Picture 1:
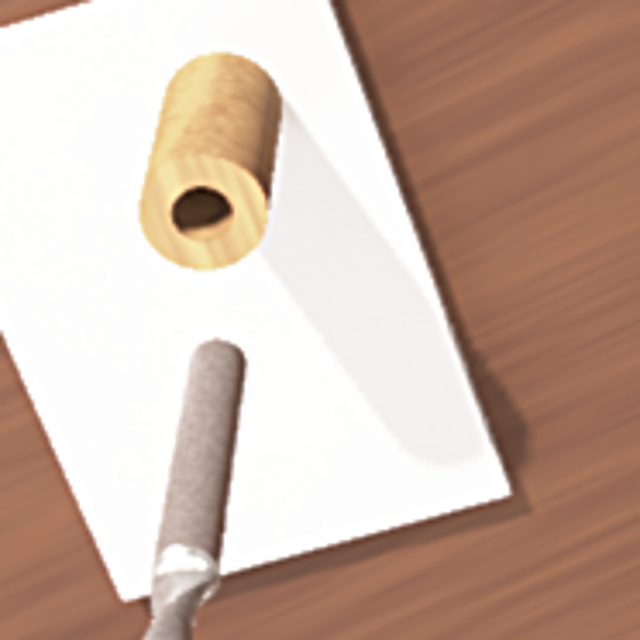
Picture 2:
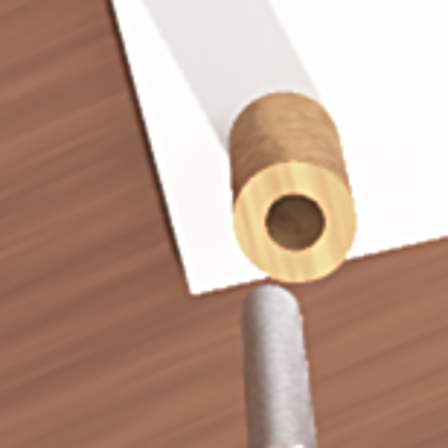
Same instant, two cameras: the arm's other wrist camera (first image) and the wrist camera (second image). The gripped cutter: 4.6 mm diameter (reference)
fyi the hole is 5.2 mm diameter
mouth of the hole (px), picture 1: [202, 214]
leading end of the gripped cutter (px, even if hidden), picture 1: [218, 361]
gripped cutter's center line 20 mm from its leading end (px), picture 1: [195, 511]
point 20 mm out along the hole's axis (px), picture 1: [179, 336]
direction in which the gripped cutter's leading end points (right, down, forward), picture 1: [-0.01, -0.40, 0.91]
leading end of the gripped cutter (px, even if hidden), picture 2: [269, 312]
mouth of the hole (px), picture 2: [295, 222]
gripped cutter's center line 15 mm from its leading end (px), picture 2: [277, 394]
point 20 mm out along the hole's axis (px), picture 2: [307, 311]
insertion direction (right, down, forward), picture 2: [0.06, -0.14, 0.99]
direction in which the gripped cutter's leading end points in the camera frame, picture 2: [0.06, -0.14, 0.99]
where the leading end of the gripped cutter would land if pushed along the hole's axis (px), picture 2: [259, 211]
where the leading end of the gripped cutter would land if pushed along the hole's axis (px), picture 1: [240, 222]
